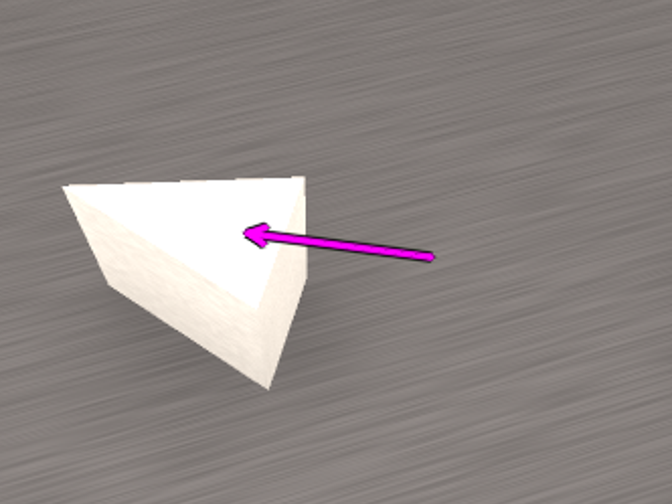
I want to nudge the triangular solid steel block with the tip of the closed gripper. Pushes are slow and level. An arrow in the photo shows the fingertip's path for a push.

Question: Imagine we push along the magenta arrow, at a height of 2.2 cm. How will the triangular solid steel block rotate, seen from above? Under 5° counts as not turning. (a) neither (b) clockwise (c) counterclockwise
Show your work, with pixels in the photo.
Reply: The push goes from (430, 257) to (248, 233).
In the photo, it goes mostly left.
The center of mass is at (218, 273).
The push's line passes above the center of mass.
Pushing left, above the center of mass, turns it counterclockwise.
Answer: c
